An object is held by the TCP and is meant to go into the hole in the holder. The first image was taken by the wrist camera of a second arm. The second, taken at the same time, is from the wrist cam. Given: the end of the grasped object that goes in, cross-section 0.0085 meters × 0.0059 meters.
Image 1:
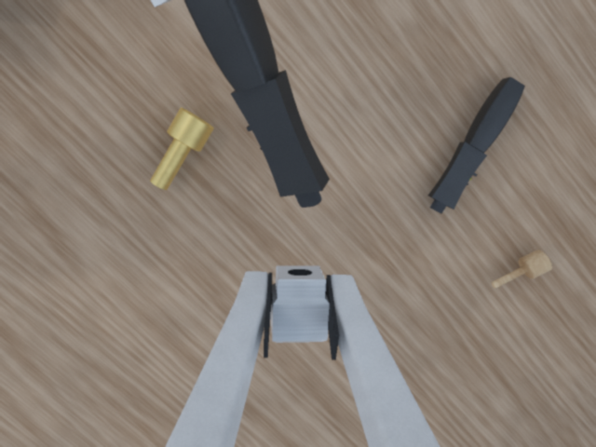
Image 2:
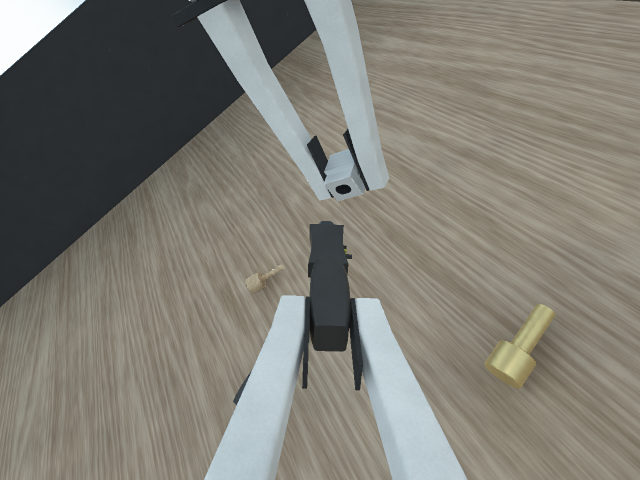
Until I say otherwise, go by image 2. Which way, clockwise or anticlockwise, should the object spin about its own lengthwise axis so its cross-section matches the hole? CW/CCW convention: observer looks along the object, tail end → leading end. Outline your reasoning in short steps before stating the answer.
Across its leading end, its midline runs from (318, 225) to (334, 226)
Matched to the hole, that would run from (319, 229) to (333, 222)
So it's rolled about 33° clockwise
So: Anticlockwise

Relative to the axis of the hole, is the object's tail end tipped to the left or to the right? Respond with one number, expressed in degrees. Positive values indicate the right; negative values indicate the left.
9

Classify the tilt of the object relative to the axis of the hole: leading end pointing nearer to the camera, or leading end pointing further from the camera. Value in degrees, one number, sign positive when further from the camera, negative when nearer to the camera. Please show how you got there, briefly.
If it were straight, the object would be seen about 52° from end-on
It's seen about 25° from end-on
Its tail end leans 52 - 25 = 27° nearer to the camera, so its leading end points further from the camera
So: 27
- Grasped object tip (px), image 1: (311, 202)
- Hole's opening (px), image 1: (299, 272)
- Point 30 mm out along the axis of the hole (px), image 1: (303, 189)
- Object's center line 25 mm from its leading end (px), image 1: (282, 137)
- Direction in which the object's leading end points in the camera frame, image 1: [0.38, 0.79, 0.48]
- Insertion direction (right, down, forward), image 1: [-0.03, 0.97, 0.26]
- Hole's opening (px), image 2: (343, 189)
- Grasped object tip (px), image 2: (326, 226)
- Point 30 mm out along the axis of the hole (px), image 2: (329, 232)
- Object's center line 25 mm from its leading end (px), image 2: (327, 249)
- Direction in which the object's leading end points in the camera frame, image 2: [0.00, -0.46, 0.89]
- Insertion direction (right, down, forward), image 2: [0.26, -0.77, 0.59]
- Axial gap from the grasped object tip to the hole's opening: 25.7 mm
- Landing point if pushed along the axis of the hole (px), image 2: (338, 190)
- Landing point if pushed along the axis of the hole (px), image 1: (307, 272)
